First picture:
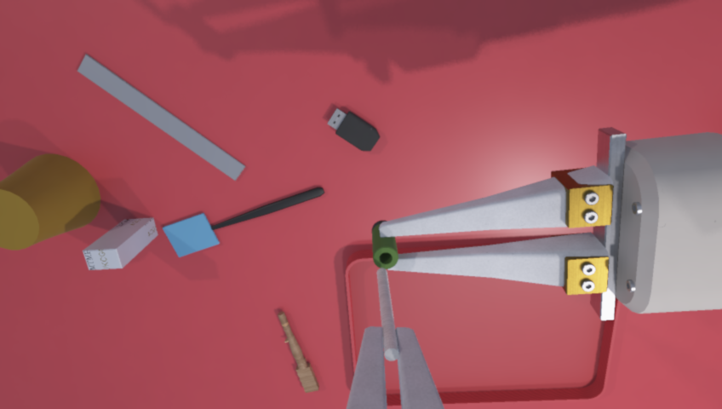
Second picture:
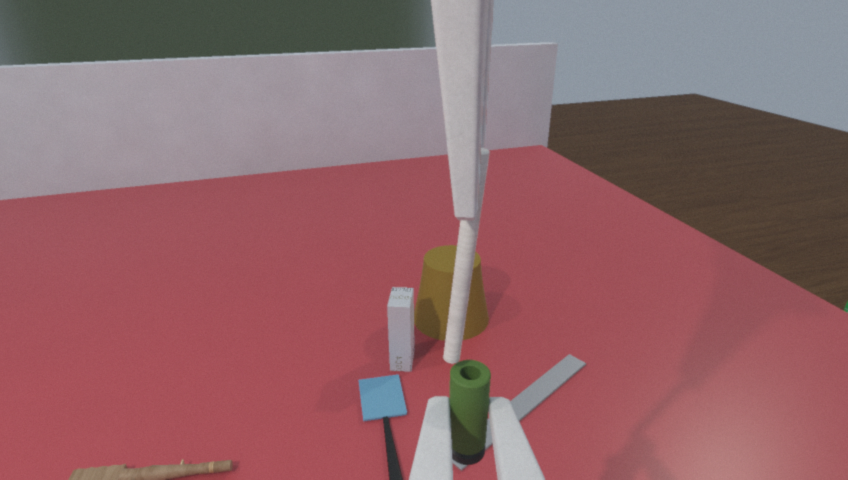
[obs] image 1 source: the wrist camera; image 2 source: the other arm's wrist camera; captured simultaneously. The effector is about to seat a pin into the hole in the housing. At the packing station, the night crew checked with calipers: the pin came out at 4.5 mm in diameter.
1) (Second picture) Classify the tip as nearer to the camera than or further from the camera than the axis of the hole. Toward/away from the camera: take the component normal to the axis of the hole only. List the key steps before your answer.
The second picture: tip at (451, 357), hole at (470, 372)
The first picture: tip at (381, 272), hole at (385, 258)
Let g be the gap along the axis, d the offset away from the second picture's camera, and s the offset to the right in the second picture
s ≈ -5.3 mm
In the second picture it looks 3.5 mm out along the axis: 0.74 g + 0.67 d + 0.02 s = 3.5
In the first picture it looks -2.3 mm across the axis (right is positive): -1.0 d + 0.04 s = -2.3
Solving: g = 3.0 mm, d = 2.1 mm
Final answer: further

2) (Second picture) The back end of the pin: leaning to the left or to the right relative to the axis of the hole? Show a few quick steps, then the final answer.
Tip at (451, 357)
30 mm back along its center line: (464, 265)
If it were straight, that would be at (454, 263)
The difference has a component of 9.8 px to the right
At about 4.03 px/mm, that's 9.8 / 4.03 = 2.4 mm
Its back end leans asin(2.4 / 30) = 5° that way, so its tip points to the left
Final answer: right
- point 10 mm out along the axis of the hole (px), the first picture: (386, 269)
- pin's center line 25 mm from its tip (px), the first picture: (385, 300)
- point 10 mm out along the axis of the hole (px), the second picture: (471, 343)
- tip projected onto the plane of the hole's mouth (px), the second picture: (451, 366)
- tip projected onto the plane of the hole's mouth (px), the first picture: (381, 269)

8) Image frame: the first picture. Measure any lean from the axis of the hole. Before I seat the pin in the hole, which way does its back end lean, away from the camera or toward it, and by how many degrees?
Toward the camera, by 5 degrees.

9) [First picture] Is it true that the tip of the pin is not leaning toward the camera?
Yes
